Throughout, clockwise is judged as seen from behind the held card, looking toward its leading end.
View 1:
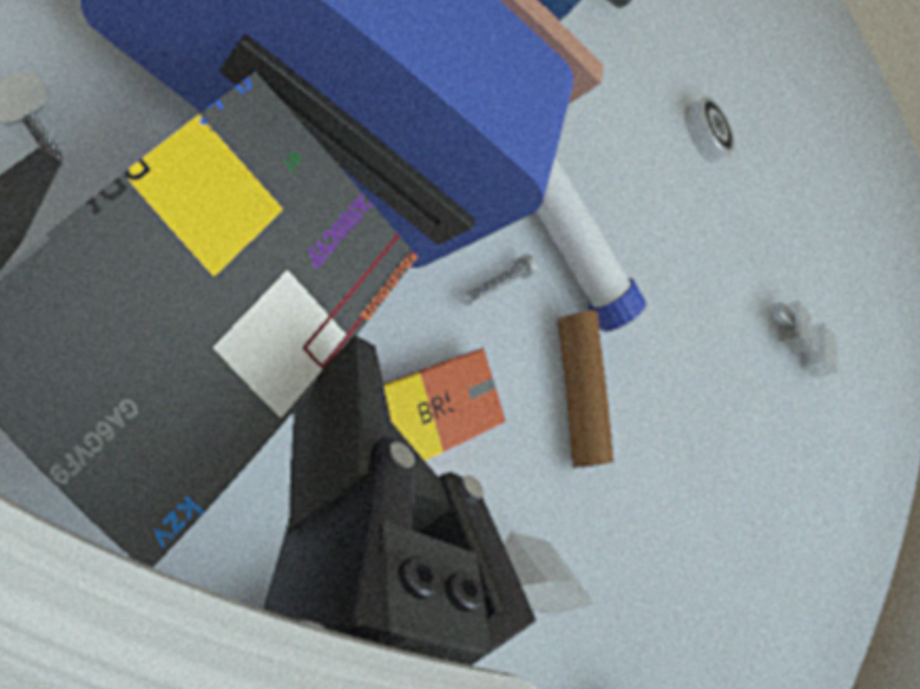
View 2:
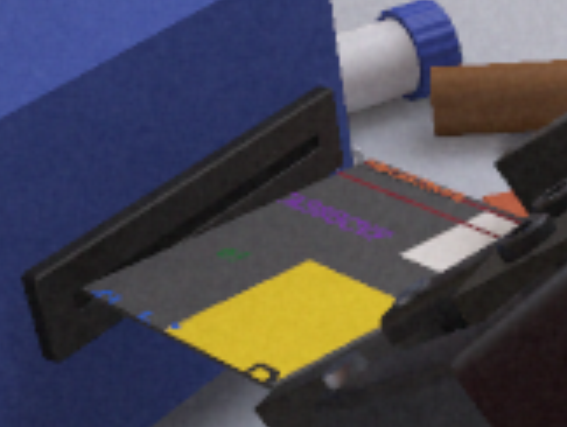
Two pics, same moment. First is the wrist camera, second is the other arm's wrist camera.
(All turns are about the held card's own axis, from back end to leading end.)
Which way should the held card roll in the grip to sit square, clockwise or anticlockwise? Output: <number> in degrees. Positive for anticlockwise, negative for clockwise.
2
